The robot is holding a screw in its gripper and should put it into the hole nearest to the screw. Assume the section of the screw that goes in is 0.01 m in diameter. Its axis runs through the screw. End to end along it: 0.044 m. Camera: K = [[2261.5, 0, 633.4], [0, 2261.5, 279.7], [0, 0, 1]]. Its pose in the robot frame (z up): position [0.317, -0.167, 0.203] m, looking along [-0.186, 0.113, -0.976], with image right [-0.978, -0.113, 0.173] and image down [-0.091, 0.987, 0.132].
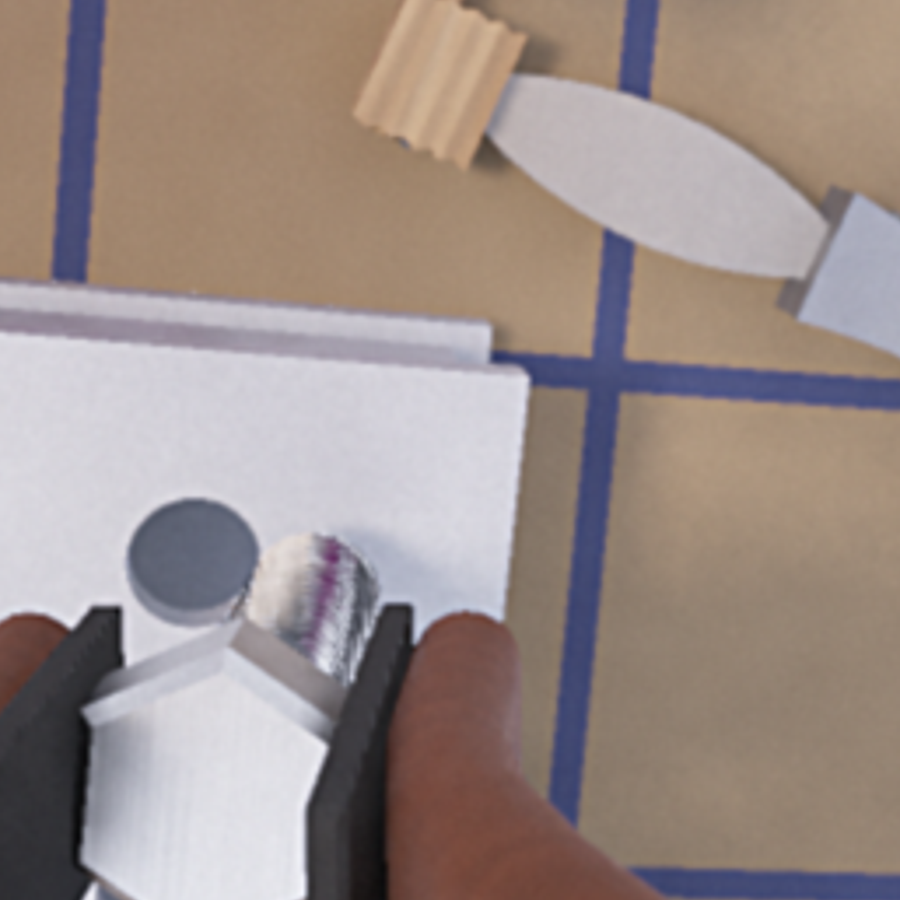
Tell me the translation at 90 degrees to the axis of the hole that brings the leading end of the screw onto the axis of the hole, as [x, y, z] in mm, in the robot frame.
[9.1, -0.3, 0.0]
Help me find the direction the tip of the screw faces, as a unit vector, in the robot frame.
[-0.17, -0.02, -0.99]
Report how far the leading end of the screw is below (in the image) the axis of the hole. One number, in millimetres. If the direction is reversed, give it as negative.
+1.4
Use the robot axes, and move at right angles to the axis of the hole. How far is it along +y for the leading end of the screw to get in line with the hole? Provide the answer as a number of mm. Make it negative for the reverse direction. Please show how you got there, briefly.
Move right ≈ -9.0 mm, along [-0.99, -0.12, 0.00]
Move toward the bottom of the picture ≈ -1.4 mm, along [-0.12, 0.99, 0.00]
y: -9.0 × -0.12 + -1.4 × 0.99 = -0.3 mm
Answer: -0.3
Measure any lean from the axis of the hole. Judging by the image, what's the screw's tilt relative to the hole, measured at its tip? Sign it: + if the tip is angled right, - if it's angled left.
10°
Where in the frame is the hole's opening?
[193, 562]
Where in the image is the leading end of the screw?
[315, 594]
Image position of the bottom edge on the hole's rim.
[195, 628]
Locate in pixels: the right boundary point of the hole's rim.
[261, 559]
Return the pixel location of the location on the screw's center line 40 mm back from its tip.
[222, 782]
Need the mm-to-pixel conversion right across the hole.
13.3
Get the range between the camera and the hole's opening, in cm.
17.8 cm
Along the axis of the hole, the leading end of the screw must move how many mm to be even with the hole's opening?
Can't tell exactly when looking along the axis: roughly 0 to 19 mm. A look from the side would settle it.
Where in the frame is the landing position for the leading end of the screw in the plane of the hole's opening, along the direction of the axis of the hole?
[312, 575]
